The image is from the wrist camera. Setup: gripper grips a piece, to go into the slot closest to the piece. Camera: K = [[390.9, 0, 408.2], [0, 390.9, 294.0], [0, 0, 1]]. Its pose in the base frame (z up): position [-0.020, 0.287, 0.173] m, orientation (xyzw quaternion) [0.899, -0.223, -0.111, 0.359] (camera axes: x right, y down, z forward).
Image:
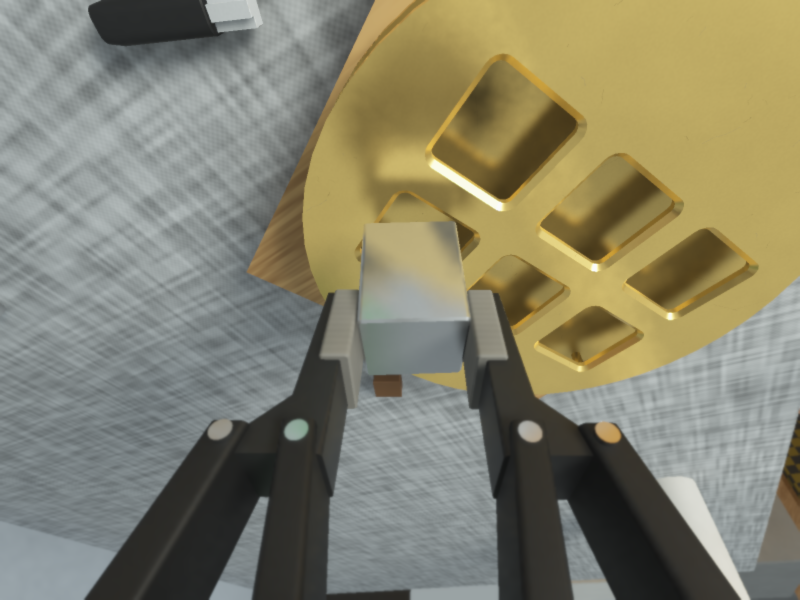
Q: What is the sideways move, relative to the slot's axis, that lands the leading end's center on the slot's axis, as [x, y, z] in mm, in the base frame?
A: [-1.4, -6.4, 0.0]
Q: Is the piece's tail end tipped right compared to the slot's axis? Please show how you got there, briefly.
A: Leading end at (409, 254)
30 mm back along its center line: (412, 323)
If it were straight, that would be at (406, 316)
The difference has a component of 7.2 px right
At about 3.3 px/mm, that's 7.2 / 3.3 = 2.2 mm
Its tail end leans asin(2.2 / 30) = 4° that way, so its leading end points left
Answer: Yes
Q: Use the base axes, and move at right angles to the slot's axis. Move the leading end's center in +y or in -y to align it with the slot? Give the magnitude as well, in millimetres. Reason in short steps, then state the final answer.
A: Move right ≈ 2.1 mm, along [0.86, -0.51, 0.00]
Move away from the camera ≈ 6.2 mm, along [-0.51, -0.86, 0.00]
y: 2.1 × -0.51 + 6.2 × -0.86 = -6.4 mm
Answer: -y, 6.4 mm
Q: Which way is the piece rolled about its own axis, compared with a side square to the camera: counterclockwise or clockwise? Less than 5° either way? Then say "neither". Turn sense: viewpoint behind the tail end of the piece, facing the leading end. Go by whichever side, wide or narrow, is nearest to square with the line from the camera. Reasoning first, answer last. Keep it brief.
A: Across its leading end, its midline runs from (368, 255) to (450, 252)
Square to the camera, that would run from (369, 255) to (450, 252)
So it's rolled about 1° clockwise
Answer: neither
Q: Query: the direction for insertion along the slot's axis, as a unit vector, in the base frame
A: [0.00, 0.00, -1.00]
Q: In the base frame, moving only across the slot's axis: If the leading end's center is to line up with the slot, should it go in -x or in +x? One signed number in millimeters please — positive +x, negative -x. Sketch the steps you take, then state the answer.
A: Move right ≈ 2.1 mm, along [0.86, -0.51, 0.00]
Move away from the camera ≈ 6.2 mm, along [-0.51, -0.86, 0.00]
x: 2.1 × 0.86 + 6.2 × -0.51 = -1.4 mm
Answer: -1.4
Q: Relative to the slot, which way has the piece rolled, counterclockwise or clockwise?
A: Counterclockwise
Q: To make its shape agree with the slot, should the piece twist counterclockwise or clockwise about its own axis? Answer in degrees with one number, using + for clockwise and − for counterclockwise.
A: 33
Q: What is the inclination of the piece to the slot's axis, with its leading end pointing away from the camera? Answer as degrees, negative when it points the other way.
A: -7
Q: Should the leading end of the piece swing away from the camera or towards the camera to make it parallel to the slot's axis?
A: Away
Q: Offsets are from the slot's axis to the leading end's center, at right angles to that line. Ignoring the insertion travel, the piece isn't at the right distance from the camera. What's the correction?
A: Move it farther from the camera.
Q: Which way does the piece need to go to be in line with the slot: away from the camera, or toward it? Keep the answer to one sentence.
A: It needs to go away from the camera.
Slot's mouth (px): (415, 247)
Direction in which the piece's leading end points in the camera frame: [-0.03, -0.78, 0.63]
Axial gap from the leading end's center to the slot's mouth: 12.3 mm
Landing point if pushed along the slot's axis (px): (411, 233)
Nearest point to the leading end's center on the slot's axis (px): (414, 267)
